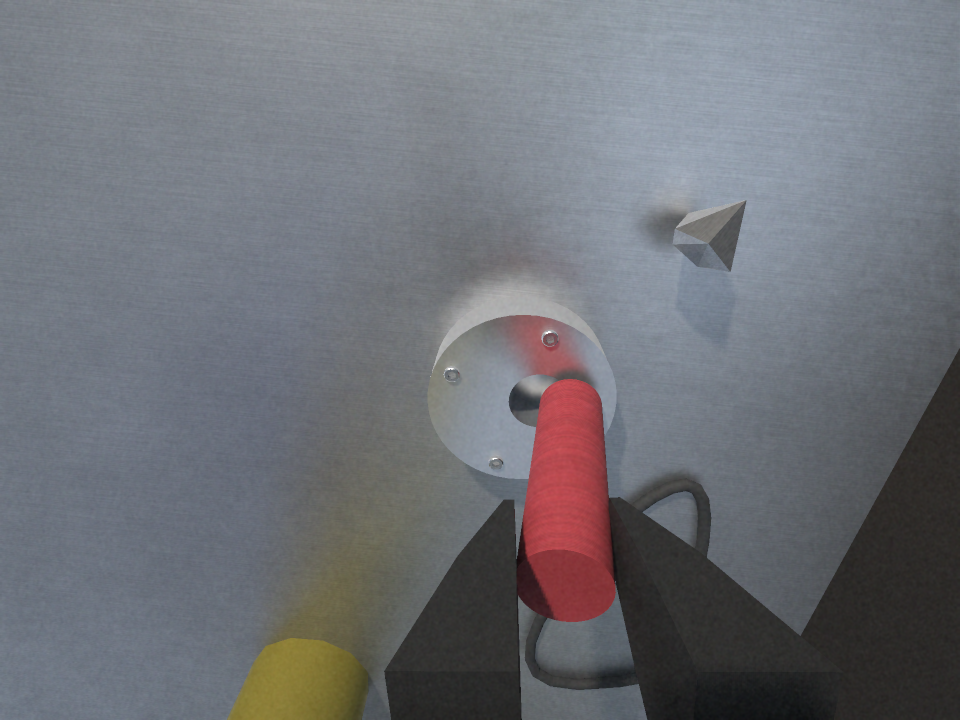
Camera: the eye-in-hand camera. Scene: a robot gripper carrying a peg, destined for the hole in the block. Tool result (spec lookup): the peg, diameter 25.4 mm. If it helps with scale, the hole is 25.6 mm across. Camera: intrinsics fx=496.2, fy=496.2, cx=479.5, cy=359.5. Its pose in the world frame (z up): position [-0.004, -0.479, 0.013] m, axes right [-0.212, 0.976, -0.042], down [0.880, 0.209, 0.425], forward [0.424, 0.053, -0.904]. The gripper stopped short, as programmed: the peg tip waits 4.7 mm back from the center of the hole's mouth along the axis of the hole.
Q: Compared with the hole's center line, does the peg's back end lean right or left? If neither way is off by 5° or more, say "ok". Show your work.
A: Tip at [570, 406]
50 mm back along its center line: [567, 484]
If it were straight, that would be at [589, 485]
The difference has a component of 21.5 px left
At about 3.13 px/mm, that's 21.5 / 3.13 = 6.9 mm
Its back end leans asin(6.9 / 50) = 8° that way, so its tip points right
So: Left

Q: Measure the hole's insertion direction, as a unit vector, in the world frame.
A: [0.00, 0.00, -1.00]

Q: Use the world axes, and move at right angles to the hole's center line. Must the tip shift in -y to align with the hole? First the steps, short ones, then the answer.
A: Move right ≈ -12.5 mm, along [-0.42, 0.91, 0.00]
Move away from the camera ≈ -2.1 mm, along [0.91, 0.42, 0.00]
y: -12.5 × 0.91 + -2.1 × 0.42 = -12.3 mm
So: Yes

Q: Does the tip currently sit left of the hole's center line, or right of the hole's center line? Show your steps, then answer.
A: Tip at [570, 406], hole at [538, 401]
Gap along the axis ≈ 4.7 mm
Pushed straight in, it lands at [569, 400]
Its miss has a component of 29.9 px right
Scale that way ≈ 2.39 px/mm
Offset = 29.9 / 2.39 = 12.5 mm
So: Right

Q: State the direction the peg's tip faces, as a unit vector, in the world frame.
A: [-0.03, 0.14, -0.99]

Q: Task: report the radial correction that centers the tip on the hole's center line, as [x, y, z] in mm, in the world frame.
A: [3.4, -12.3, 0.0]
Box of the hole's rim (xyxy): [508, 374, 569, 427]
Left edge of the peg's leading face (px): [540, 409]
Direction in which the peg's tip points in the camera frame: [0.18, -0.42, 0.89]
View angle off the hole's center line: 30°
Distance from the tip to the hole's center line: 12.7 mm
